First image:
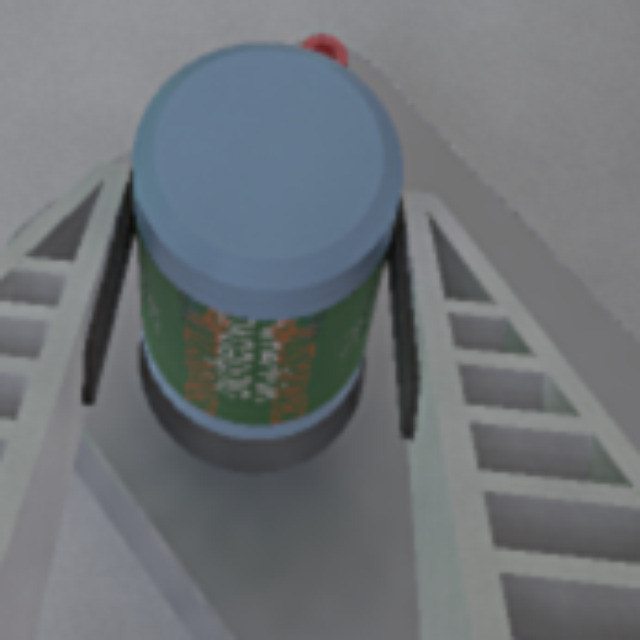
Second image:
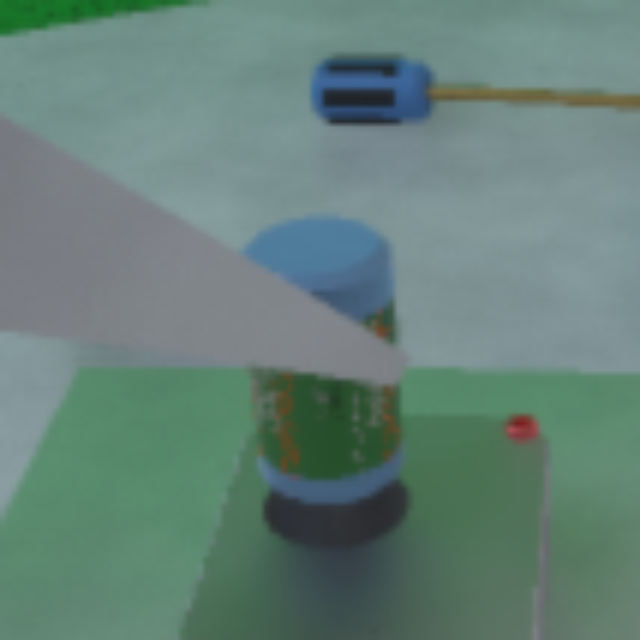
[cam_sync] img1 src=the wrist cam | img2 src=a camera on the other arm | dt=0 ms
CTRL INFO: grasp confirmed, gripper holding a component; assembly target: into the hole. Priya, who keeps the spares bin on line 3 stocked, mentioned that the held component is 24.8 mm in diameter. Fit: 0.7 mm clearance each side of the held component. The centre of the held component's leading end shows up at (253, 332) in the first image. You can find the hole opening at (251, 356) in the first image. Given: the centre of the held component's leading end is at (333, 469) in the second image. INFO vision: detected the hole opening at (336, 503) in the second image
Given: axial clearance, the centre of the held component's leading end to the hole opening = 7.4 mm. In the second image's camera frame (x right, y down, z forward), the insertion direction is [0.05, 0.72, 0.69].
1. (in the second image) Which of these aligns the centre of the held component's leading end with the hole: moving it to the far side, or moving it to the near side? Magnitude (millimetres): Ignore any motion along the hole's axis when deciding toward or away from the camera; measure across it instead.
0.0 mm
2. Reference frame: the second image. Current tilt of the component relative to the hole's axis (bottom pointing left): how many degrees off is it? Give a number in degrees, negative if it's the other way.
0.3
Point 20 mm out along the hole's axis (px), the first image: (257, 289)
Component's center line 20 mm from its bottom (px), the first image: (259, 259)
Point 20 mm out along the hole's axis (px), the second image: (327, 409)
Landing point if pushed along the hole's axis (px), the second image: (336, 503)
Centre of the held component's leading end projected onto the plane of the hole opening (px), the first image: (251, 356)
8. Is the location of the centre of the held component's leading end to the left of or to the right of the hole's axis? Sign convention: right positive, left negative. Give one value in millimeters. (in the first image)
0.0
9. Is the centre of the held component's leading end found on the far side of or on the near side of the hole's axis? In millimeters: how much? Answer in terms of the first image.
0.0 mm
